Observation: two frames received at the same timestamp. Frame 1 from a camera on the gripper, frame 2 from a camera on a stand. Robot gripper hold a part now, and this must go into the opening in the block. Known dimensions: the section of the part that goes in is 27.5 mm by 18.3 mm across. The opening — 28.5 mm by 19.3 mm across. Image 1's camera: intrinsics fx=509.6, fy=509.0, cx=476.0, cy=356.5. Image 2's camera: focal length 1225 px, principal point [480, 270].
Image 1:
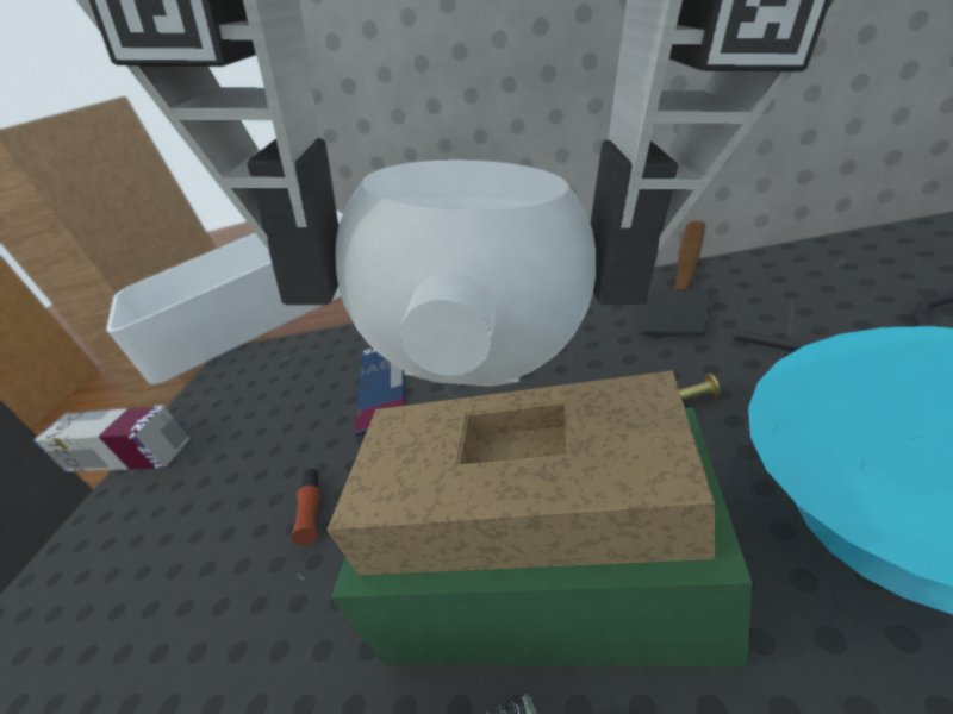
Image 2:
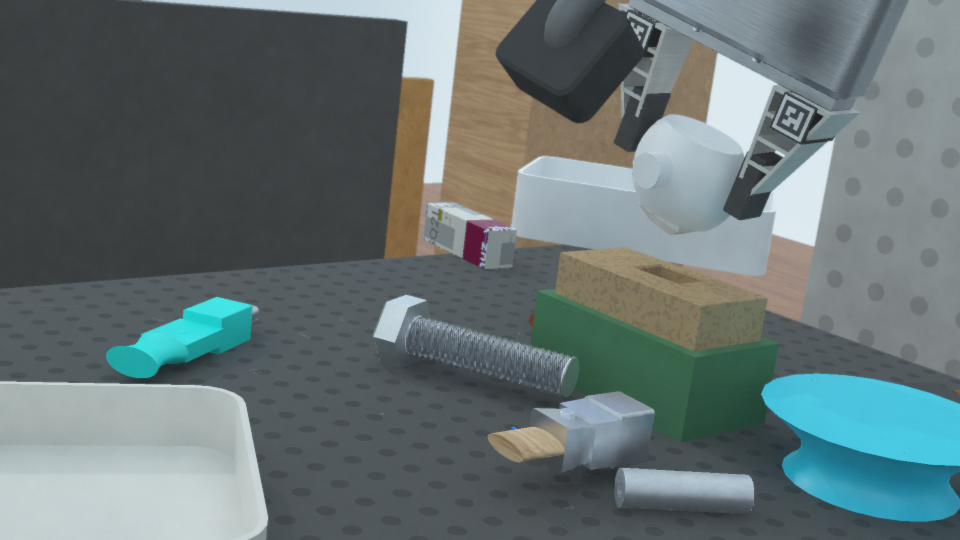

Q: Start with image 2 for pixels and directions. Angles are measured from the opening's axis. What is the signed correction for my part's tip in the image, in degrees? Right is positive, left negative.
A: 12°
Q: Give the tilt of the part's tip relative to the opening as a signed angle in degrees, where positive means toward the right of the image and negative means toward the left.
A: -12°
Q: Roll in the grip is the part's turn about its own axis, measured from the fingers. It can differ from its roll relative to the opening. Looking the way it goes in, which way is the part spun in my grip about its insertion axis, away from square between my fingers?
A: Clockwise
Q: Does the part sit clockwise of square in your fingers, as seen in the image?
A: Yes
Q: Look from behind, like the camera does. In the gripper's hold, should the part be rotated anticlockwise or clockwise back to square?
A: It should be rotated anticlockwise by 7 degrees.
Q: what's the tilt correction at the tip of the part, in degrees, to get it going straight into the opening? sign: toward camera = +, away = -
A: +10°
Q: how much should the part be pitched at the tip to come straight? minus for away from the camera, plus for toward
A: +10°
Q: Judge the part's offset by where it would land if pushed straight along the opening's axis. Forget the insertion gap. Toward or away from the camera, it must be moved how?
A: Toward the camera
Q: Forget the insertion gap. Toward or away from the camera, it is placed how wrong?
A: Too far away from the camera
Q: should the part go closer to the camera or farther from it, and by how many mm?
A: closer to the camera, 6 mm
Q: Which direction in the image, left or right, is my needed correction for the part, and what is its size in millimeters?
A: Right, 5 mm
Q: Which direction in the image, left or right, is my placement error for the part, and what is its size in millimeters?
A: Left, 5 mm
